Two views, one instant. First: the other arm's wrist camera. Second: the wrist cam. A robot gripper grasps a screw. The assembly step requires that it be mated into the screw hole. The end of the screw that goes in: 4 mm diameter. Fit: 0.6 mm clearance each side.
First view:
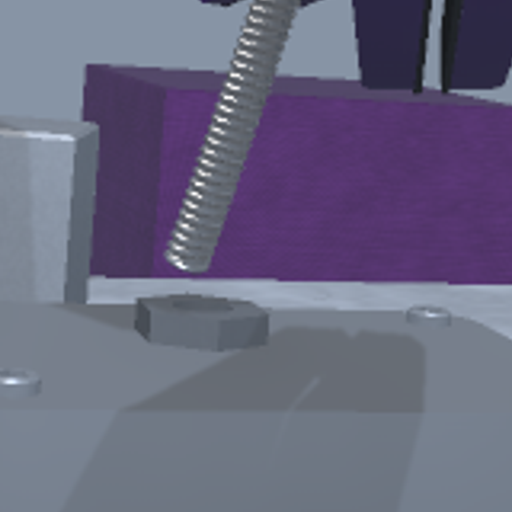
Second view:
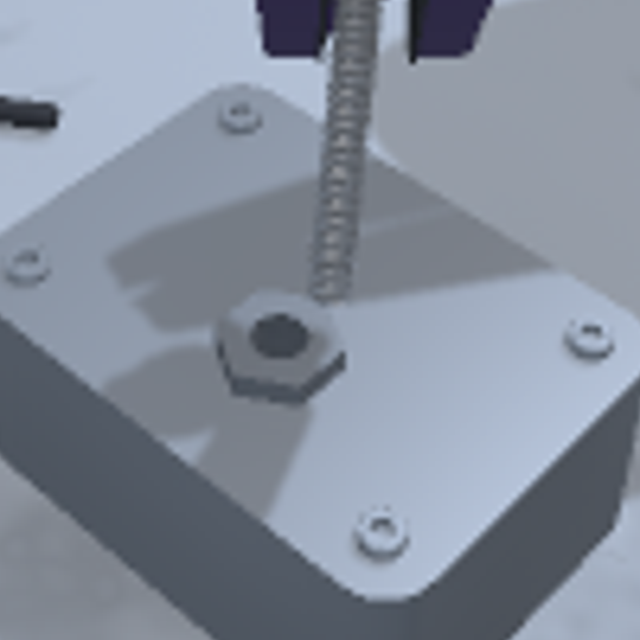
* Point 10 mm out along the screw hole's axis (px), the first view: [211, 191]
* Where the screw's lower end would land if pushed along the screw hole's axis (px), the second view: [327, 330]

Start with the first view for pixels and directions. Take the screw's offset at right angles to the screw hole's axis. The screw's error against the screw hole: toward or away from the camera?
Toward

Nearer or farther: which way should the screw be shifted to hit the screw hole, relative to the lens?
Farther
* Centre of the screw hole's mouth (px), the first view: [202, 306]
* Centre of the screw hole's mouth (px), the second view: [279, 336]
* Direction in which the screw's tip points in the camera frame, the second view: [-0.08, 0.93, 0.36]
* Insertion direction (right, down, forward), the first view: [-0.08, 0.99, 0.06]
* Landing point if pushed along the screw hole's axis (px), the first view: [182, 313]
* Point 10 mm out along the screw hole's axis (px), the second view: [280, 257]
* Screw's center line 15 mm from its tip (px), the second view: [345, 139]
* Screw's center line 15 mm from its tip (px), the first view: [241, 100]
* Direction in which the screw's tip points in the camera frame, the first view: [-0.32, 0.90, 0.28]

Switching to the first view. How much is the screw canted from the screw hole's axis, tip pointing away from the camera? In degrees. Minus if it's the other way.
14

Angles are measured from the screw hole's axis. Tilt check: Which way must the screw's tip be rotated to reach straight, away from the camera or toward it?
The tip must be rotated 14° toward the camera.
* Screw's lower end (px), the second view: [329, 297]

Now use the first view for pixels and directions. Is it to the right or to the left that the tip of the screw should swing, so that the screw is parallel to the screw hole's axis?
Right

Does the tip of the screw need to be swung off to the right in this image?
Yes.
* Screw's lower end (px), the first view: [186, 263]
